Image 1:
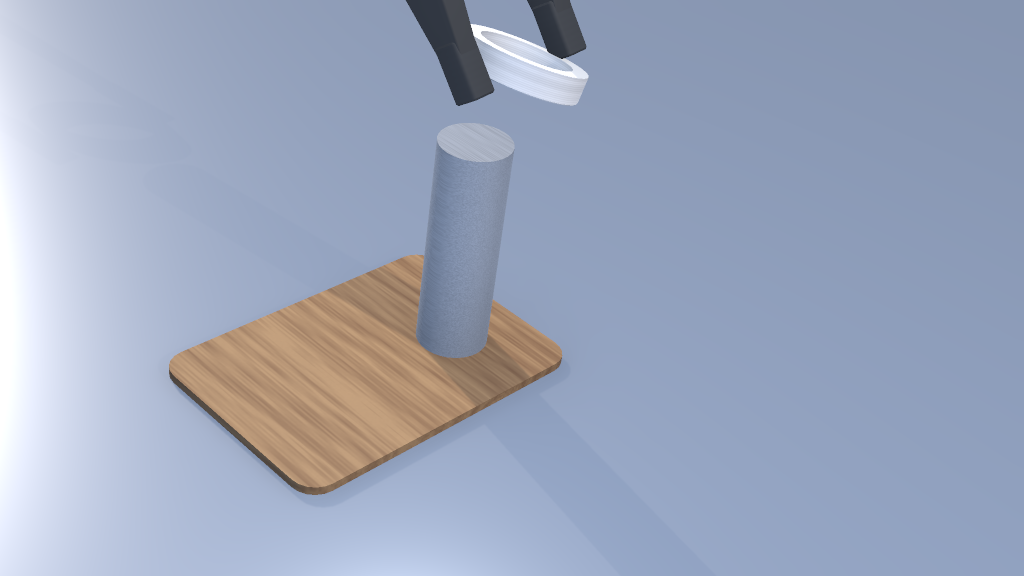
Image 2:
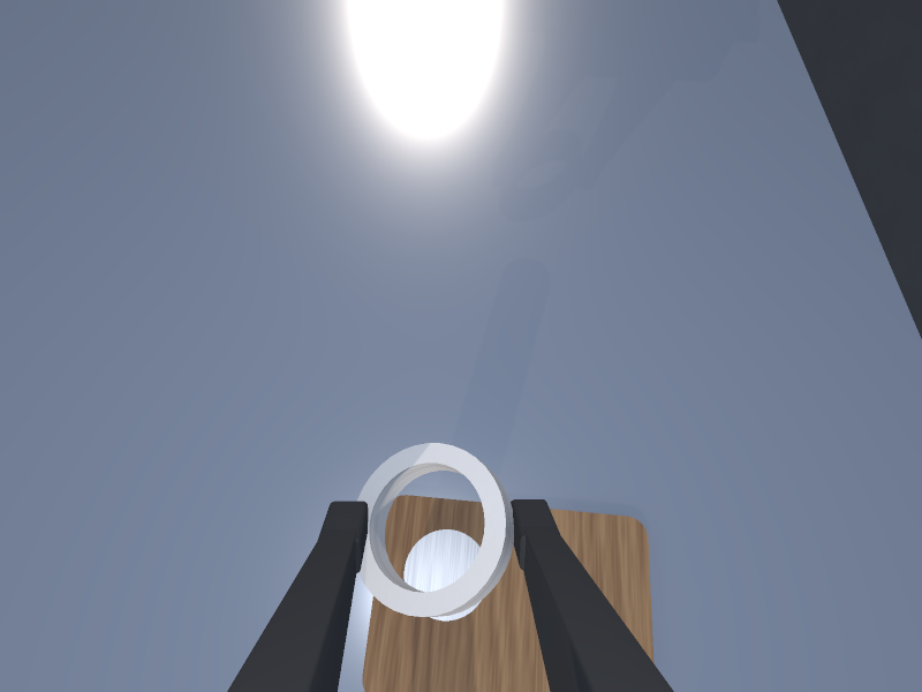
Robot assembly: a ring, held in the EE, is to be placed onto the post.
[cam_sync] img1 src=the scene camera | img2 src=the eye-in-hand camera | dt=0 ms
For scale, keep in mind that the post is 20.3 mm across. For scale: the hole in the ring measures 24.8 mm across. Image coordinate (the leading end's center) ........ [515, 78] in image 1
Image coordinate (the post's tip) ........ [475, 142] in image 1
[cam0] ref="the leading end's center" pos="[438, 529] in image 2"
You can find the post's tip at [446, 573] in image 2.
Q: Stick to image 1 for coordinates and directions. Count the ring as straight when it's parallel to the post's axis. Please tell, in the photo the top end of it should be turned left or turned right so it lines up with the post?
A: left
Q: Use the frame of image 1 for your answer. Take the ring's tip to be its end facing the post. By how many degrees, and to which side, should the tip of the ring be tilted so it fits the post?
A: 14° to the right
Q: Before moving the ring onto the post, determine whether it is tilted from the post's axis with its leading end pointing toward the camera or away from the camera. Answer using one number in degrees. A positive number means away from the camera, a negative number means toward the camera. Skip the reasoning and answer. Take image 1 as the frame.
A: -16
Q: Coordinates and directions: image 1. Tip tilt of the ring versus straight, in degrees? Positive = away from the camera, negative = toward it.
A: -16°
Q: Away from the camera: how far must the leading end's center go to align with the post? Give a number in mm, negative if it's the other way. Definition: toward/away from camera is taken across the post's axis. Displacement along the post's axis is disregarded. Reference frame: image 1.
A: 2.9
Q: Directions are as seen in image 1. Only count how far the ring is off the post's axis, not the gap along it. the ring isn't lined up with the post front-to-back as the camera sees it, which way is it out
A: forward, toward the camera
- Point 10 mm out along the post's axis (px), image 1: [480, 108]
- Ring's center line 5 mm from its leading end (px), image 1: [523, 59]
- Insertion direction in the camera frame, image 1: [-0.12, 0.81, 0.57]
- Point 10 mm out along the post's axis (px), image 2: [447, 572]
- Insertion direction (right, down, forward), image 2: [-0.05, 0.40, 0.92]
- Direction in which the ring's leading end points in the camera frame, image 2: [0.32, 0.41, 0.86]
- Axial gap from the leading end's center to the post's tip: 21.1 mm
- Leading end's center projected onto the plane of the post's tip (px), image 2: [437, 538]
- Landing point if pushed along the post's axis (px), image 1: [505, 151]
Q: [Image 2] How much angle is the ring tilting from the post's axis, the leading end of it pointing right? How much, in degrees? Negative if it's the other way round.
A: 21
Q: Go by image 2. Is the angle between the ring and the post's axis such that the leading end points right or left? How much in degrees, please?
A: 21 degrees right
